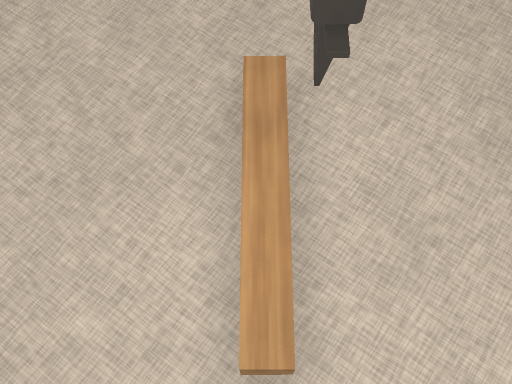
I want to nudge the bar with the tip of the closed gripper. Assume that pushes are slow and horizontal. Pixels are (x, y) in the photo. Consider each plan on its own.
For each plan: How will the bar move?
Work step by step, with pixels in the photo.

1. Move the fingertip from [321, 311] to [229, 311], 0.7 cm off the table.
Center of mass: [265, 199]
Looking along the push, its line passes 8.5 cm left of the center of mass.
Pushing on the left turns it clockwise.
Answer: It slides, and turns clockwise by about 20° (seen from above).

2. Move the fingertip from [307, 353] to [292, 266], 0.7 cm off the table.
Center of mass: [265, 199]
Looking along the push, its line passes 1.3 cm right of the center of mass.
The fingertip meets that side 82° from head-on, so it slides along it, and the force ends up near the center of mass.
Answer: It slides along with almost no turn.
